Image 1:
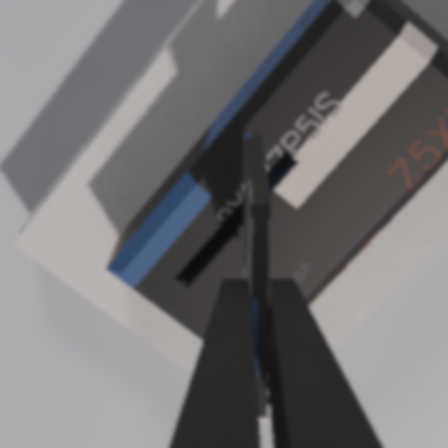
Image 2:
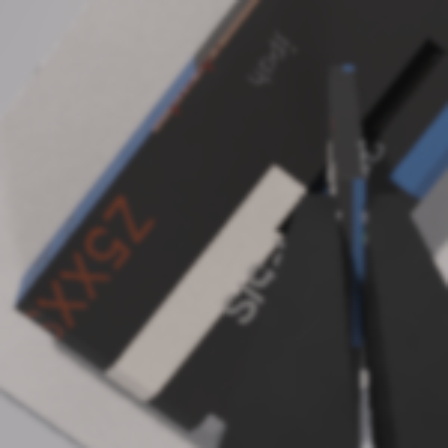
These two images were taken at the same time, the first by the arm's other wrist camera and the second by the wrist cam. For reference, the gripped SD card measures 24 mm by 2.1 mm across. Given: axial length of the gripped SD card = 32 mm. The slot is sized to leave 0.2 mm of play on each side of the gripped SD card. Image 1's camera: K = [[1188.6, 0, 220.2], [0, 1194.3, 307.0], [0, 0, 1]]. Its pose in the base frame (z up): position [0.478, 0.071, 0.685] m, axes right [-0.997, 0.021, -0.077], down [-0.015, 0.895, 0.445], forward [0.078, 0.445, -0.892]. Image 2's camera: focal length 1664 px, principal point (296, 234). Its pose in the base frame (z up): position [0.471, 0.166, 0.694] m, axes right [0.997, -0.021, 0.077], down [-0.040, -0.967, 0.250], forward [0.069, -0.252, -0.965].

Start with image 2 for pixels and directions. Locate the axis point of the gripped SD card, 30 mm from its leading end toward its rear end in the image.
(349, 316)

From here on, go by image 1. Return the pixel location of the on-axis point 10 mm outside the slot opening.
(230, 251)

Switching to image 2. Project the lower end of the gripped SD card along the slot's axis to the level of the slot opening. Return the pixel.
(331, 170)

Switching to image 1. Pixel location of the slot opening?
(235, 221)

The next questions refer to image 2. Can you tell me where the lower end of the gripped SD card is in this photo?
(340, 189)

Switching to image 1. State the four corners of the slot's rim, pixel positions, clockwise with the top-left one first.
(285, 151), (299, 162), (187, 288), (174, 278)

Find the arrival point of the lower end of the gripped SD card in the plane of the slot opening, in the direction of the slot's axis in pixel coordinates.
(255, 202)

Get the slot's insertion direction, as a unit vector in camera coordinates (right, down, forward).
[0.08, -0.45, 0.89]

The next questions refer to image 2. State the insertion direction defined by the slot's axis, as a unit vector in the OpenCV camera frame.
[-0.08, -0.25, 0.97]

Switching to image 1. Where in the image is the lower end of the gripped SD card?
(252, 225)

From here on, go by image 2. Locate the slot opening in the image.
(359, 142)

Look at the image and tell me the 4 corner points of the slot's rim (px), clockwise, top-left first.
(428, 36), (447, 52), (292, 244), (273, 230)

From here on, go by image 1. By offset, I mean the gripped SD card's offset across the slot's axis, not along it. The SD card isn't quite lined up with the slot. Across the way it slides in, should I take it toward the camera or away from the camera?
away

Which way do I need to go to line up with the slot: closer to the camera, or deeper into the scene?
Deeper into the scene.

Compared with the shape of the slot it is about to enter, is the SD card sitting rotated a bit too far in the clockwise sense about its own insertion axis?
No

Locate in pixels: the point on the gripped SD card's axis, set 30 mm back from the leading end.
(259, 307)

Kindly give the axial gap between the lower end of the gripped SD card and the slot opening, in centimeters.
0.81 cm

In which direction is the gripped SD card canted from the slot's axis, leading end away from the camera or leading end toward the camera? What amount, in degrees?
away, 7°

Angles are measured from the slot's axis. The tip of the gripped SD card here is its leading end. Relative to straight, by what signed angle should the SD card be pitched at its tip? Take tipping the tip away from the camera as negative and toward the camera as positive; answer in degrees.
+7°

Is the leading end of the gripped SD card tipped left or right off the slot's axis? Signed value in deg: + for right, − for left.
-4

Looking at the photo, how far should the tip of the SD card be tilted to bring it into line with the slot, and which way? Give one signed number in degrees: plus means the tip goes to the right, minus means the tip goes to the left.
4°
